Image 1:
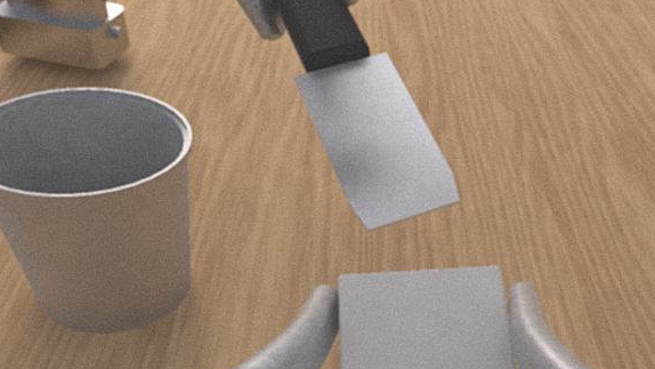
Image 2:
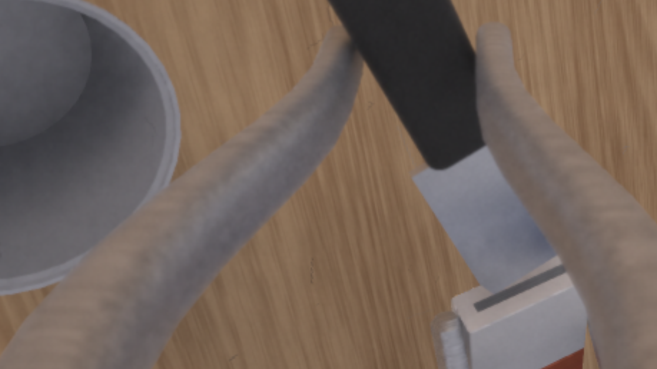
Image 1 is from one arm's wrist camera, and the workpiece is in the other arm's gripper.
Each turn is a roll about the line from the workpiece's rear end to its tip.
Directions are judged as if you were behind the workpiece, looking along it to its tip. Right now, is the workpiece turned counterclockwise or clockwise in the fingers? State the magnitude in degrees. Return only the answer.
Counterclockwise, 25.8°

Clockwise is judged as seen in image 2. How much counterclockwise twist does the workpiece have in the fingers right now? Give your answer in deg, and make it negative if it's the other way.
25.8
